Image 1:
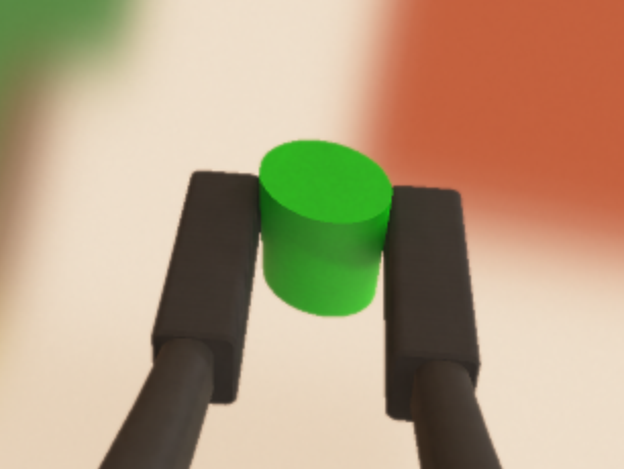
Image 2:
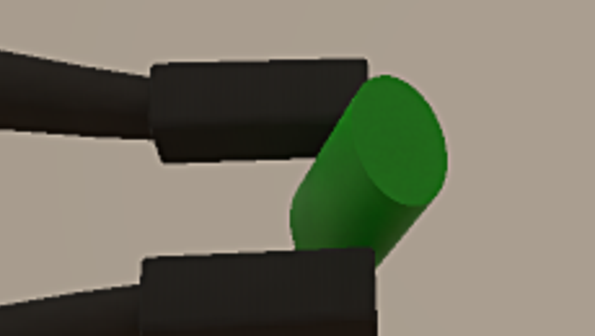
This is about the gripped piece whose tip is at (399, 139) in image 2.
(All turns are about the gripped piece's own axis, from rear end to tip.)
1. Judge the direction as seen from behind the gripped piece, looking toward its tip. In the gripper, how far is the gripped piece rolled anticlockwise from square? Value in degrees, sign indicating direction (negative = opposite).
-12
